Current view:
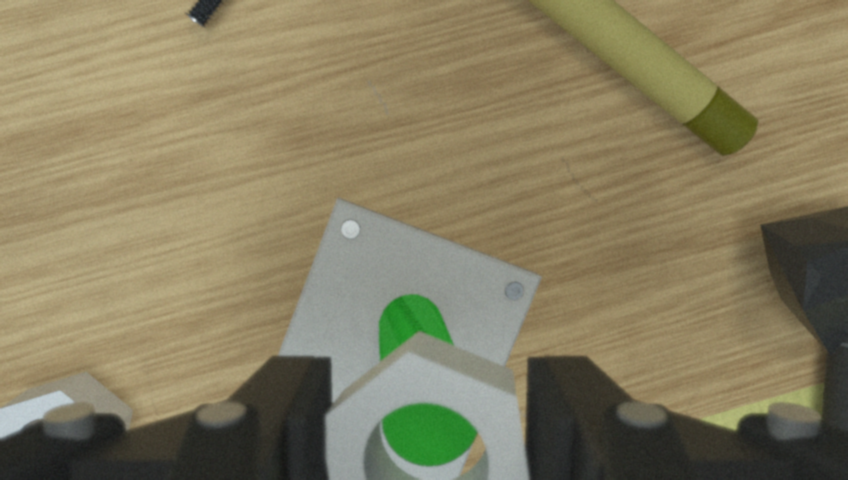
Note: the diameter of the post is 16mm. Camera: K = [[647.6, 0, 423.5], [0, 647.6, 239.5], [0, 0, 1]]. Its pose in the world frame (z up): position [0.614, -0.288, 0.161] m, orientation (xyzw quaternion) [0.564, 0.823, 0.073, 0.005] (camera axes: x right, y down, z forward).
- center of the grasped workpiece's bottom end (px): [434, 428]
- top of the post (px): [431, 420]
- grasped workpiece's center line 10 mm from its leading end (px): [428, 453]
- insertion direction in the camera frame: [-0.07, -0.12, 0.99]
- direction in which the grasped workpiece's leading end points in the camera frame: [0.10, -0.06, 0.99]
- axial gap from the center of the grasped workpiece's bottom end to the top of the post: 2.8 mm
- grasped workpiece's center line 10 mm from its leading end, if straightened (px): [440, 458]
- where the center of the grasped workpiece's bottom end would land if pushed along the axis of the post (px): [432, 420]

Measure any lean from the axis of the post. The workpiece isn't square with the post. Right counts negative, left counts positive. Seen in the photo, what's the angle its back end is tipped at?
9°

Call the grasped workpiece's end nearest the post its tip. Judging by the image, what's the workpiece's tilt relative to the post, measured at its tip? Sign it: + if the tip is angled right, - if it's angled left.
9°

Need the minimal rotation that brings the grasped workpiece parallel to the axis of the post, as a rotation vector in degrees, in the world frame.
[-11, 0, 0]

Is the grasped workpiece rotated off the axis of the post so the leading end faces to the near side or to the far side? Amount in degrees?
far side, 6°

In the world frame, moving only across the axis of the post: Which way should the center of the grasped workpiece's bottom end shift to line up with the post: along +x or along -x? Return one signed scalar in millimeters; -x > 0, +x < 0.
-0.1

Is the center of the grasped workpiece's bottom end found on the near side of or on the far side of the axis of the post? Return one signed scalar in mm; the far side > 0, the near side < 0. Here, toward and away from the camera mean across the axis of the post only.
0.0
